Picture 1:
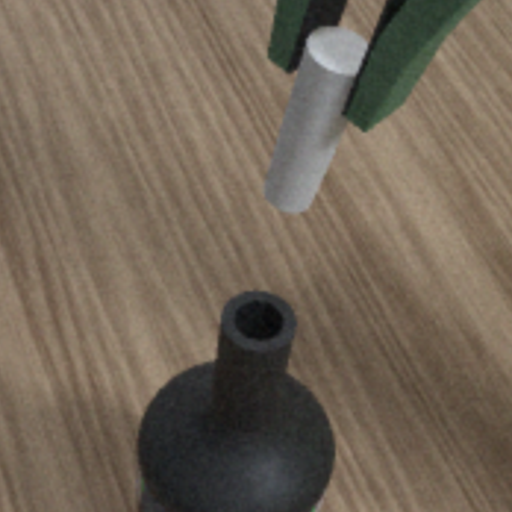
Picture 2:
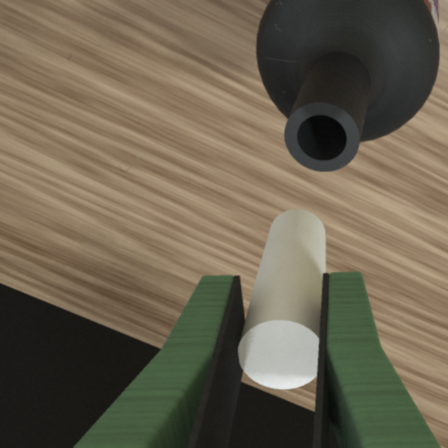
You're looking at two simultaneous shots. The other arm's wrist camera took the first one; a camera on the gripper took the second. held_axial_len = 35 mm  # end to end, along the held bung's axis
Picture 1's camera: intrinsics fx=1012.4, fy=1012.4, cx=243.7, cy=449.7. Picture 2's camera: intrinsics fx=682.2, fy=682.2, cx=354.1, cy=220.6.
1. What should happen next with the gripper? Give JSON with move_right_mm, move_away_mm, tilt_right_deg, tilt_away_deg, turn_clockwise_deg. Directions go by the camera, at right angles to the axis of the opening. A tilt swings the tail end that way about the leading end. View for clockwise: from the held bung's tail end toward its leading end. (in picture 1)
{"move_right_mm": -1.3, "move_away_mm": 0.2, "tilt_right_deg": -8, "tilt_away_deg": -1, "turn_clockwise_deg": 0}
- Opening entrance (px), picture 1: (258, 320)
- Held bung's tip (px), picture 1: (287, 193)
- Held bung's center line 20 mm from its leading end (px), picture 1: (316, 116)
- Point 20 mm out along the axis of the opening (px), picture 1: (268, 263)
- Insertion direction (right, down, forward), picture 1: [-0.10, 0.50, 0.86]
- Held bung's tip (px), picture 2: (297, 233)
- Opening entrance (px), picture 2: (321, 138)
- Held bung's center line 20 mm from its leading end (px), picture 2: (289, 295)
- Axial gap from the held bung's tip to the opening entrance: 41.6 mm
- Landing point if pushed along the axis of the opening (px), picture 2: (326, 136)
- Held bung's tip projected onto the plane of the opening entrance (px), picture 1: (264, 321)
